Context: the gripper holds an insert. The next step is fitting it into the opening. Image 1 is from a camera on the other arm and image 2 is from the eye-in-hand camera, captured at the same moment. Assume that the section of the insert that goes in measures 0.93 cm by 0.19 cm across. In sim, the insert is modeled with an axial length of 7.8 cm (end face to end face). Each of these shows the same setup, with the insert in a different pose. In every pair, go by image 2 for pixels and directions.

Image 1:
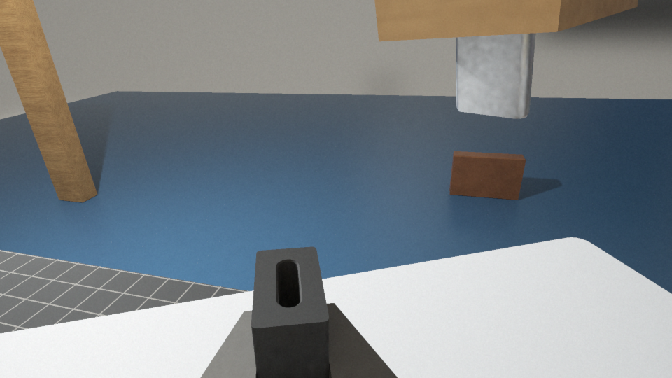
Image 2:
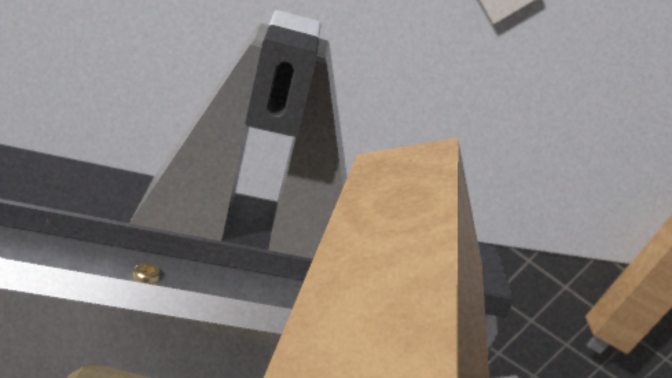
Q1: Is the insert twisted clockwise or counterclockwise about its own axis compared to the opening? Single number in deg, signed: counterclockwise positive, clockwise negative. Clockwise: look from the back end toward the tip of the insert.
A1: 28
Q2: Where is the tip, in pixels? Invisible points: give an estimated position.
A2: (424, 184)
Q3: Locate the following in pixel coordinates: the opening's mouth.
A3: (280, 89)

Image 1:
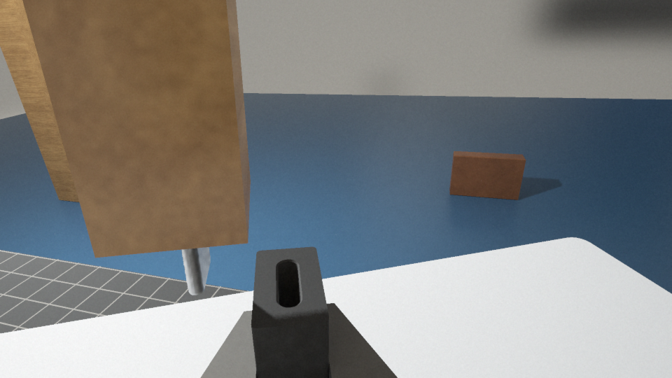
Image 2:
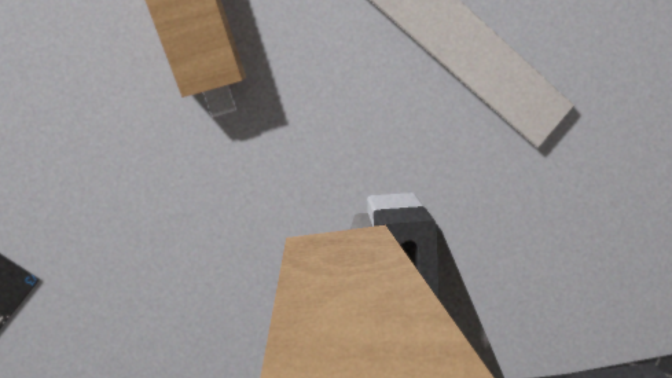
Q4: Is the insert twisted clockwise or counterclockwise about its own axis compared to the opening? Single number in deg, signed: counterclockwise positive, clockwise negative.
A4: 3
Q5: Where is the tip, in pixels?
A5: (340, 282)
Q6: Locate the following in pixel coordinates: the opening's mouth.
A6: (409, 270)

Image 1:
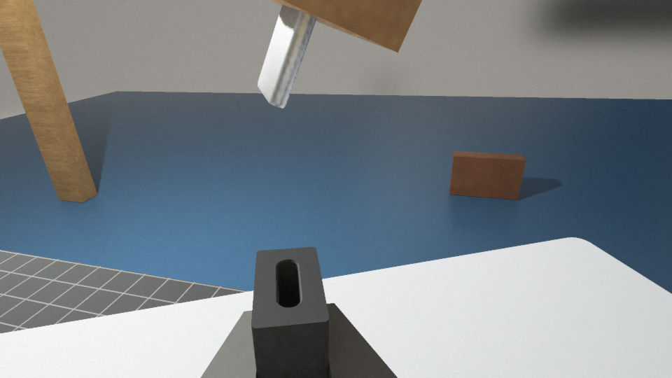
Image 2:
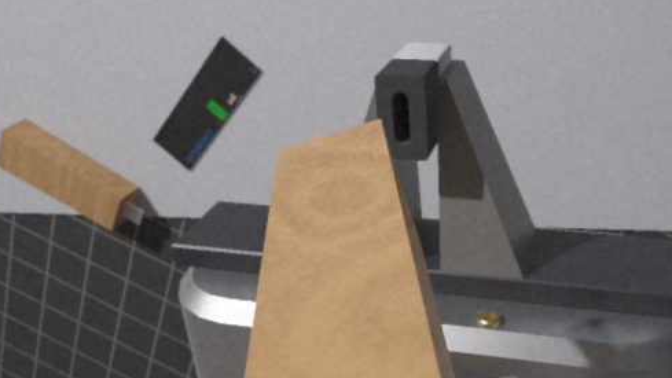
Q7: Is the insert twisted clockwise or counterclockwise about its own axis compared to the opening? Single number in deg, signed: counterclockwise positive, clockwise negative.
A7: 12
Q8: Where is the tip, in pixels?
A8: (349, 168)
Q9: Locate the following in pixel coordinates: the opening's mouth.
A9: (401, 118)

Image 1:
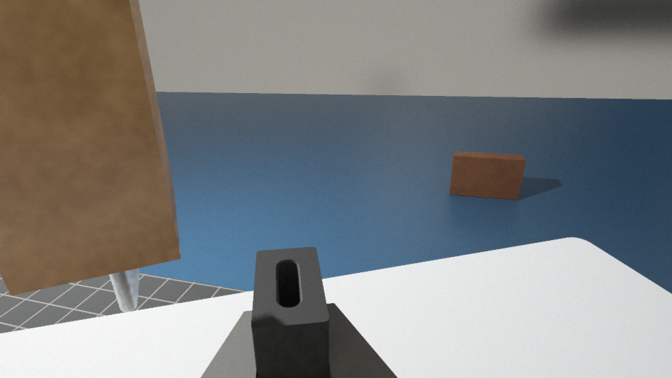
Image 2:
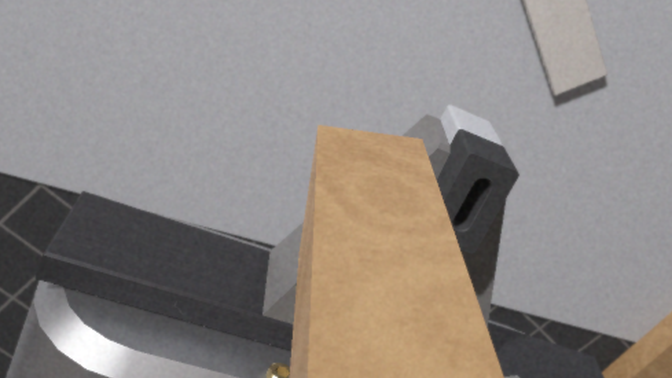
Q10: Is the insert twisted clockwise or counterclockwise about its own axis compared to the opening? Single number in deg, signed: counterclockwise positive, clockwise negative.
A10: 15
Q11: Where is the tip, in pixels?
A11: (356, 169)
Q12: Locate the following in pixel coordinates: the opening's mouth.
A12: (472, 205)

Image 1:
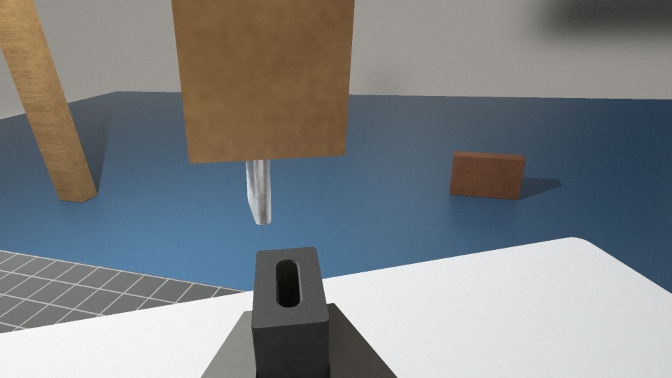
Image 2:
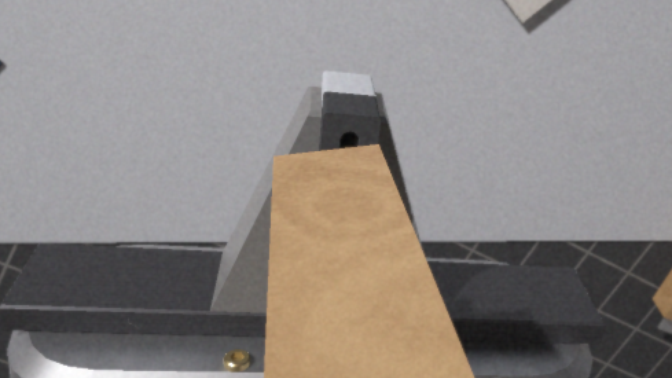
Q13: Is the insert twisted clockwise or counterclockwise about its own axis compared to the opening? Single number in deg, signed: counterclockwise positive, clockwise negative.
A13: 11
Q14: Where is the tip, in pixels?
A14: (329, 190)
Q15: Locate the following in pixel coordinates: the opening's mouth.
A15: (347, 160)

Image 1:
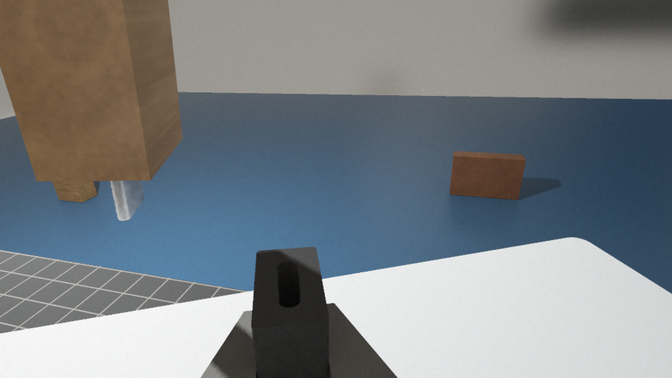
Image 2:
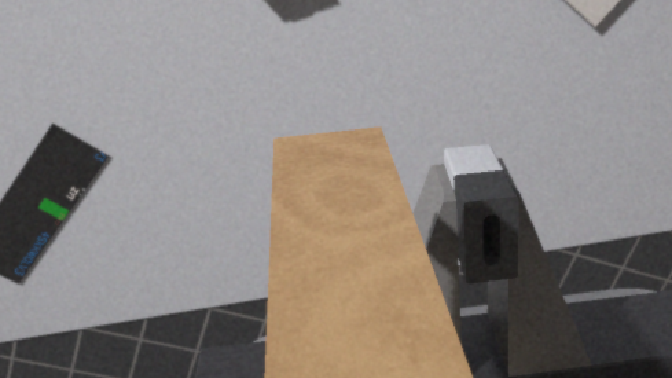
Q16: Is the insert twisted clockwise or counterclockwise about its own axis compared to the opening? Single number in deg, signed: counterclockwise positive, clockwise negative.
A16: 0
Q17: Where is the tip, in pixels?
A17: (331, 170)
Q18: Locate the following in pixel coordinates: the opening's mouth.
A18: (491, 241)
